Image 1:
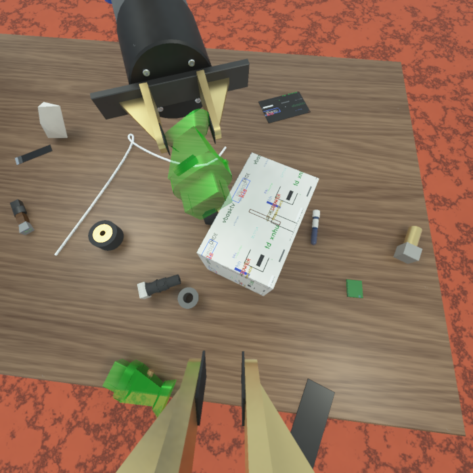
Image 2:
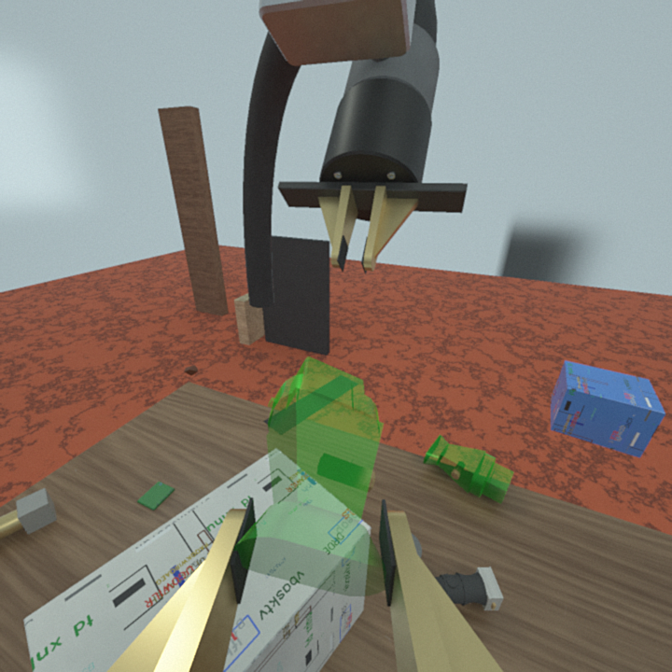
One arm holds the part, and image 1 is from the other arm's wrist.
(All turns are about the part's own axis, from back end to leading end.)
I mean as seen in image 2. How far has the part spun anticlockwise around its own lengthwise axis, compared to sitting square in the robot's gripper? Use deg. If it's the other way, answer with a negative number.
-27
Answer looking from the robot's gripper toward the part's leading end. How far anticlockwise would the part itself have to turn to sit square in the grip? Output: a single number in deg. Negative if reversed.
27
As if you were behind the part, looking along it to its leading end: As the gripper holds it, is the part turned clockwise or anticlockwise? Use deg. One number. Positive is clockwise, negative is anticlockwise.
27
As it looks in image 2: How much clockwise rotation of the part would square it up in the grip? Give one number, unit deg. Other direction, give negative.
-27
